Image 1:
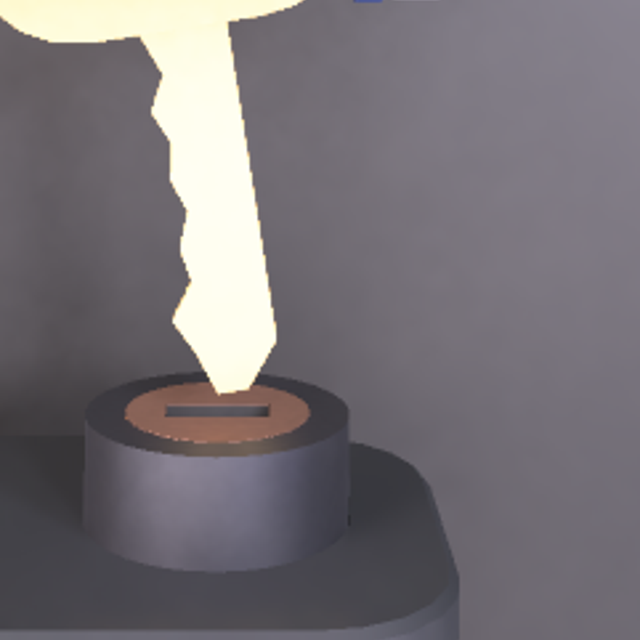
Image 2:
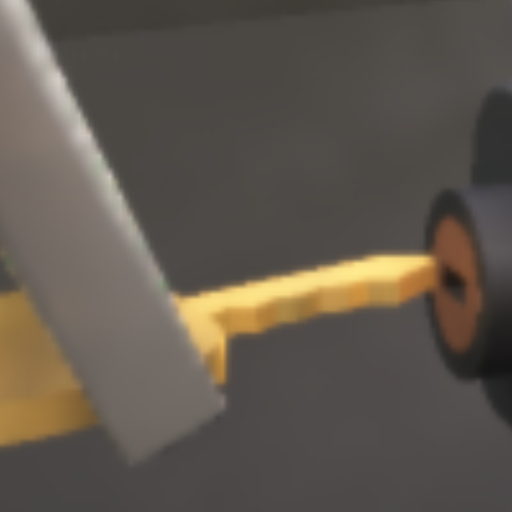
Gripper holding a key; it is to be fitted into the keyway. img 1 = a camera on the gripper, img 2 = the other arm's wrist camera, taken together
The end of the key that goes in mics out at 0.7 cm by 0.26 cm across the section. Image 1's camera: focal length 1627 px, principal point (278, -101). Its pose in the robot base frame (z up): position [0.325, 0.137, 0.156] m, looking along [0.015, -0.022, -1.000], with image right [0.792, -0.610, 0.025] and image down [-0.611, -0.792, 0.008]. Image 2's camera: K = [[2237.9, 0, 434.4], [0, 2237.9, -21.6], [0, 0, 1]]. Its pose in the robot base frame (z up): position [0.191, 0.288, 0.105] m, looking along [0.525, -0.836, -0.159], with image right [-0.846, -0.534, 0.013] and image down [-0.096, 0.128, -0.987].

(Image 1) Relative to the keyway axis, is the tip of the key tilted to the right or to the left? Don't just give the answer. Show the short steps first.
Tip at (233, 386)
20 mm back along its center line: (189, 101)
If it were straight, that would be at (236, 100)
The difference has a component of 47.9 px to the left
At about 14.3 px/mm, that's 47.9 / 14.3 = 3.3 mm
Its rear end leans asin(3.3 / 20) = 9° that way, so its tip points to the right
So: Right
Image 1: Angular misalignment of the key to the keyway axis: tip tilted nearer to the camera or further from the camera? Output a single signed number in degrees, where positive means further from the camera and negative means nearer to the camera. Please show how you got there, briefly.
If it were straight, the key would be seen about 73° from end-on
It's seen about 77° from end-on
Its rear end leans 77 - 73 = 4° further from the camera, so its tip points nearer to the camera
So: -4
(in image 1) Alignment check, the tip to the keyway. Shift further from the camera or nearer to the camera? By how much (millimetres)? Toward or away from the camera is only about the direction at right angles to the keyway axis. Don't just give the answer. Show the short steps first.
Image 1: tip at (233, 386), keyway at (217, 411)
Image 2: tip at (430, 270), keyway at (454, 284)
Let g be the gap along the axis, d the offset away from image 1's camera, and s the offset to the right in image 1
s ≈ 1.1 mm
In image 1 it looks 1.6 mm out along the axis: 0.95 g + 0.31 d = 1.6
In image 2 it looks -1.5 mm across the axis (down is positive): 0.95 d - 0.31 s = -1.5
Solving: g = 2.1 mm, d = -1.2 mm
So: Further, 1.2 mm
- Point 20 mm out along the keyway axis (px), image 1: (221, 127)
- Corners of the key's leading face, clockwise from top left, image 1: (218, 385), (248, 380), (248, 388), (218, 393)
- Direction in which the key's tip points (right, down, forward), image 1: [0.16, 0.99, -0.05]
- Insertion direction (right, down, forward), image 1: [-0.01, 1.00, 0.01]
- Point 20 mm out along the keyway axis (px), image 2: (255, 302)
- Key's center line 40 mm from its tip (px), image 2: (38, 357)
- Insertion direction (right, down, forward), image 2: [0.94, -0.04, 0.33]
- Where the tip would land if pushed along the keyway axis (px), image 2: (450, 269)
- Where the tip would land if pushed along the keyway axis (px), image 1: (233, 416)
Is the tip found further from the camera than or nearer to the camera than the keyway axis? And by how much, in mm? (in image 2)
Further, 0.7 mm
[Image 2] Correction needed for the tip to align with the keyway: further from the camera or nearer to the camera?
Nearer
